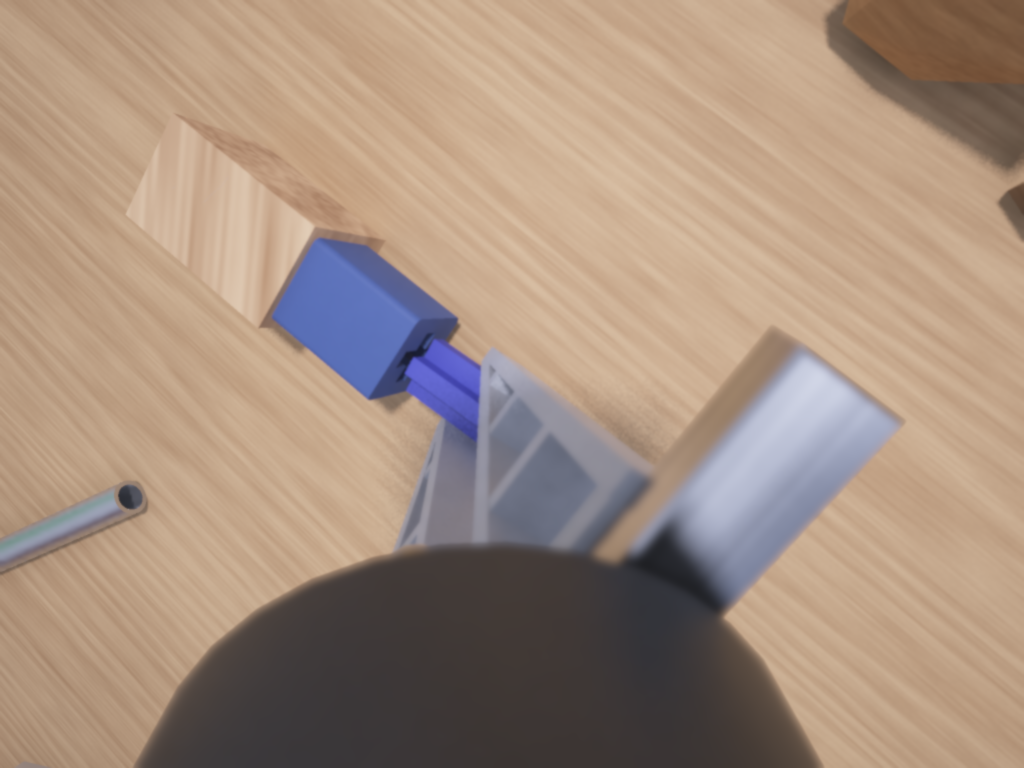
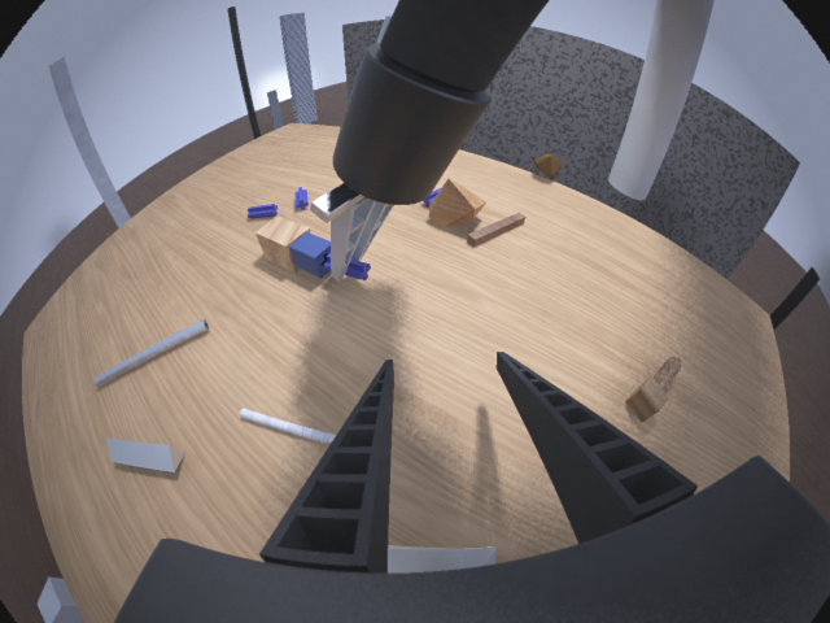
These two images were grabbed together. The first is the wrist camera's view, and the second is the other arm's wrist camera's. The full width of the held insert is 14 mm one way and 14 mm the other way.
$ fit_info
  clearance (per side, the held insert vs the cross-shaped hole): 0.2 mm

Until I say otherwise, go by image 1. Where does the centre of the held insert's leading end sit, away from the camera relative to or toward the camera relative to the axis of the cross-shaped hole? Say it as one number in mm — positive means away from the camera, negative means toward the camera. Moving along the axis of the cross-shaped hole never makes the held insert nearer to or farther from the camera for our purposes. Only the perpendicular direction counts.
0.0

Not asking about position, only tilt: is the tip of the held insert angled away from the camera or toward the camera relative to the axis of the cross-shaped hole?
Away
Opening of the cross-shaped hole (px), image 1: (415, 357)
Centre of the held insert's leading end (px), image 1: (424, 364)
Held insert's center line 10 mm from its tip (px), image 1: (457, 388)
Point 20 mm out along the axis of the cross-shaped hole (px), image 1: (480, 410)
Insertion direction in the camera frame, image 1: [-0.77, -0.62, 0.18]
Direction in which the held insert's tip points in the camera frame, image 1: [-0.79, -0.55, 0.27]
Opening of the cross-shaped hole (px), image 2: (327, 260)
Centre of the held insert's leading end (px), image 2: (329, 261)
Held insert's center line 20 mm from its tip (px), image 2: (350, 267)
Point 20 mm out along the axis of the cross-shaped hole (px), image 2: (346, 269)
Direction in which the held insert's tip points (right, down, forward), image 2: [-0.89, -0.32, 0.31]
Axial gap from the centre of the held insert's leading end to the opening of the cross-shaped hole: 2.8 mm
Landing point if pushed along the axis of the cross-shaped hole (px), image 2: (327, 260)
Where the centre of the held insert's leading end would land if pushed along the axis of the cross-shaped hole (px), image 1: (415, 357)

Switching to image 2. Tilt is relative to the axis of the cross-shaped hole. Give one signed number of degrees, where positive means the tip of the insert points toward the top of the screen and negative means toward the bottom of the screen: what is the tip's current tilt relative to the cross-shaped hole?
-6.7

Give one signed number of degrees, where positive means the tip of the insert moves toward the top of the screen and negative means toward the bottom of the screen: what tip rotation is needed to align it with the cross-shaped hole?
6.7
